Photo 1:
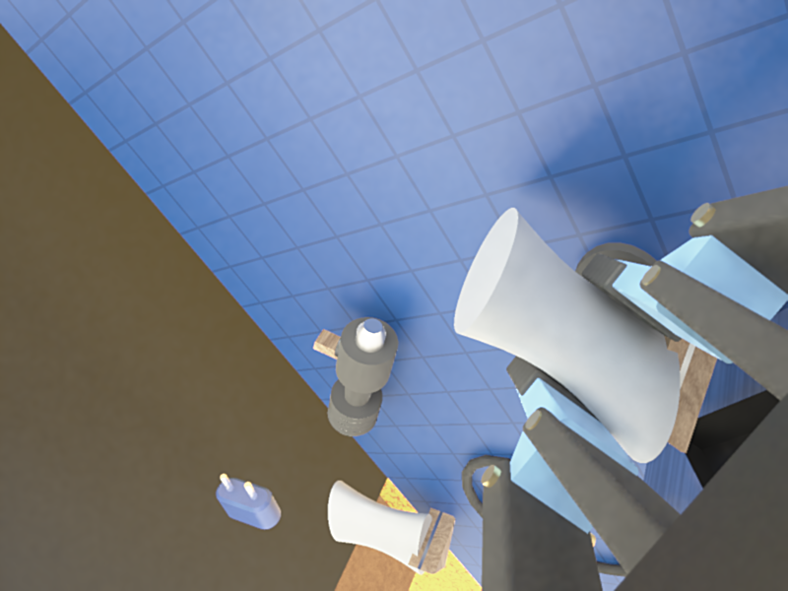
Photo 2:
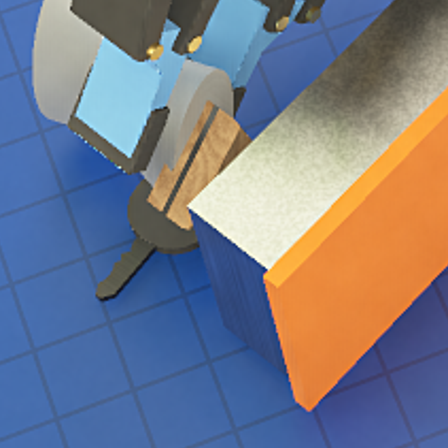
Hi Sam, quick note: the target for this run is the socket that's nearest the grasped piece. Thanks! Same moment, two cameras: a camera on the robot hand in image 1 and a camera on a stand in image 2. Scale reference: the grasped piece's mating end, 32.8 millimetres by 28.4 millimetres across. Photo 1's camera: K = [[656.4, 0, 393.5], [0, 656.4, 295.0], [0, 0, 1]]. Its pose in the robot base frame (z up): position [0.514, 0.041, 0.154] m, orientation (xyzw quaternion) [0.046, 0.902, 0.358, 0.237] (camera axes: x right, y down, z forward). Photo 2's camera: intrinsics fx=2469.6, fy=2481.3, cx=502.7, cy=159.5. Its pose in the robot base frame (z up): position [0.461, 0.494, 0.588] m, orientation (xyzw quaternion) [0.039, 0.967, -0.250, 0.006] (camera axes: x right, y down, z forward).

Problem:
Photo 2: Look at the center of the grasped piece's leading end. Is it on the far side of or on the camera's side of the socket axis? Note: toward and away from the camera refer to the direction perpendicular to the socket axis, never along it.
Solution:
far side
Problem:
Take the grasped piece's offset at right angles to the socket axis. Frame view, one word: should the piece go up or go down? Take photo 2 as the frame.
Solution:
up
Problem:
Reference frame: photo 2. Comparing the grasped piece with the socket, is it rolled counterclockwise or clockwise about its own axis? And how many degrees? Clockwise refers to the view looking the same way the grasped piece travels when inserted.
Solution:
counterclockwise, 17 degrees
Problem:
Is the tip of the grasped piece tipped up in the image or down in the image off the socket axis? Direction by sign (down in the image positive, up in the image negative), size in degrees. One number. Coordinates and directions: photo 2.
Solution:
0
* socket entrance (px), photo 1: (723, 439)
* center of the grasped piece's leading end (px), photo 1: (677, 404)
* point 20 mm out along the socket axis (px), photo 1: (663, 395)
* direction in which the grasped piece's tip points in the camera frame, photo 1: [0.81, 0.58, 0.11]
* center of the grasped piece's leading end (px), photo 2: (234, 174)
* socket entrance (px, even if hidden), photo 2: (277, 187)
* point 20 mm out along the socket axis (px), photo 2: (220, 143)
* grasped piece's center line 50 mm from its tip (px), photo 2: (95, 67)
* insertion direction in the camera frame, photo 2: [0.76, 0.56, -0.33]
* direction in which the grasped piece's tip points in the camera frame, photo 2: [0.76, 0.56, -0.33]
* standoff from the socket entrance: 12.8 mm
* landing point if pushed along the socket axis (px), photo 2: (271, 202)
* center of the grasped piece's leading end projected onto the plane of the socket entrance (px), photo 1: (715, 431)
